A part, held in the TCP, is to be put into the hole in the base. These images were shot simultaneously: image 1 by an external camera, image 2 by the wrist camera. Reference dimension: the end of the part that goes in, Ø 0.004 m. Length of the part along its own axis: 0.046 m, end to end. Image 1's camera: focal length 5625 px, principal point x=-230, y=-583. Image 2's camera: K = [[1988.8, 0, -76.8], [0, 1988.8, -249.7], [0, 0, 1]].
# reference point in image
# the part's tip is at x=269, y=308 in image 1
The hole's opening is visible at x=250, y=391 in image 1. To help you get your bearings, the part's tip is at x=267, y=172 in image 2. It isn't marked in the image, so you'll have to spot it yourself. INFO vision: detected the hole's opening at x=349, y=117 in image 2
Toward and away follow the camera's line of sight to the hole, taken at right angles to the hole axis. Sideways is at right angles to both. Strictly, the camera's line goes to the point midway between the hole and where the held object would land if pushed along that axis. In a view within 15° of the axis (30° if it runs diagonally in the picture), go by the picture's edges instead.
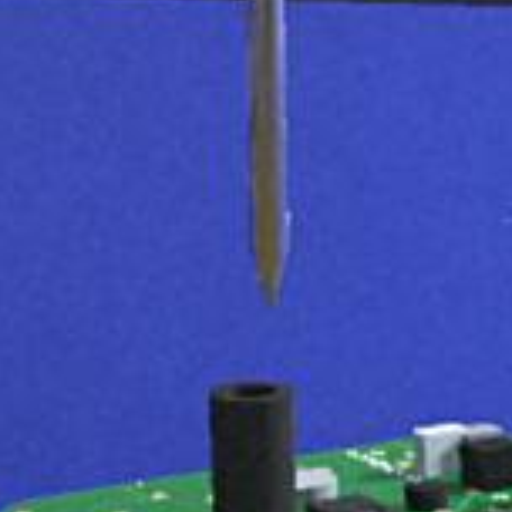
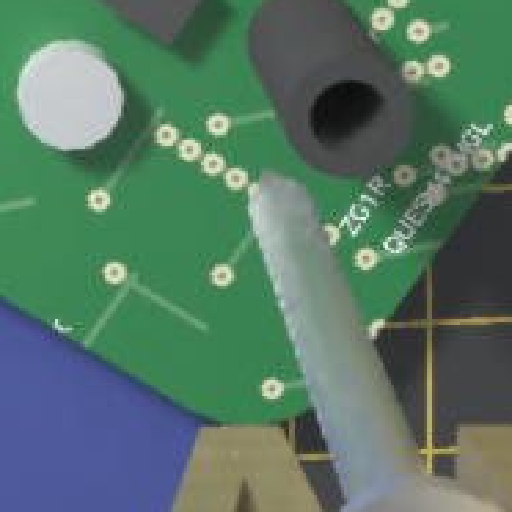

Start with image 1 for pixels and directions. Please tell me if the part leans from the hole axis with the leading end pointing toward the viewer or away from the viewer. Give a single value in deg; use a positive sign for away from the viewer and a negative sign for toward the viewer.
-1
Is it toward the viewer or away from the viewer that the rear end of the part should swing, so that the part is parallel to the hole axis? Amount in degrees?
1° toward
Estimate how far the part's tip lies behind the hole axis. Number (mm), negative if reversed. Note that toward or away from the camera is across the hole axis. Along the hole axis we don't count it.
+6.5
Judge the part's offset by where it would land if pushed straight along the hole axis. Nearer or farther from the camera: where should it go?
nearer
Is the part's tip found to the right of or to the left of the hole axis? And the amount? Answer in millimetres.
2.3 mm right
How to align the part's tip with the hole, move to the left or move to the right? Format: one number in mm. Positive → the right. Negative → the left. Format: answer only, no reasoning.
-2.3
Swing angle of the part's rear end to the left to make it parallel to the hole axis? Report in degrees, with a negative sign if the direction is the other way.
+1
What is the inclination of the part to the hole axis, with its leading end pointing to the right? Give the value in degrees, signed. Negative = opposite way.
-1
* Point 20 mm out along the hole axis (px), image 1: x=244, y=202
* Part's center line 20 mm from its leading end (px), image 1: x=266, y=120
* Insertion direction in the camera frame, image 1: [0.04, 1.00, 0.07]
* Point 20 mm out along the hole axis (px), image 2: x=420, y=239
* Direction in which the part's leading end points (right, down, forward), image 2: [0.02, -0.17, 0.98]
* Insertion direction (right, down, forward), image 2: [0.00, -0.18, 0.98]
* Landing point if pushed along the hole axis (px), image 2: x=249, y=131
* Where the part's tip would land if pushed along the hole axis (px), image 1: x=272, y=375
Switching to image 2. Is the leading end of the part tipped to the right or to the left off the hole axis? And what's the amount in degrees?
1° right
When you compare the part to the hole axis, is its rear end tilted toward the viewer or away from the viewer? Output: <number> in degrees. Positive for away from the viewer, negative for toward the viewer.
-1
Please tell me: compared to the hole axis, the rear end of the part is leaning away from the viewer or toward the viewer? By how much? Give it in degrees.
1° toward
